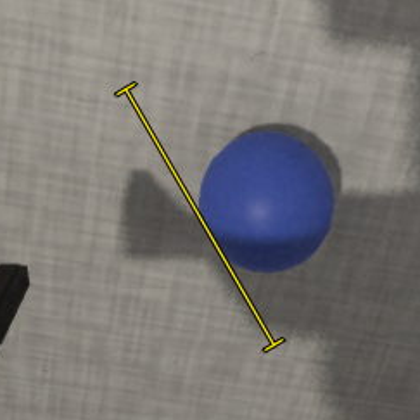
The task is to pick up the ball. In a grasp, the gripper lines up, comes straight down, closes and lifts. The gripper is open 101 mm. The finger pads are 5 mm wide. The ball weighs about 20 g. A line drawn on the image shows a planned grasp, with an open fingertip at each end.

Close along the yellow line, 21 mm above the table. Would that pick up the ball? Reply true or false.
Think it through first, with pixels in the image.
Open fingertips: [125, 89] and [273, 344]
Way in: clear.
The fingers overlap it by 8 mm from their tips.
They only catch its edge, so the first finger pushes it aside.
Answer: false
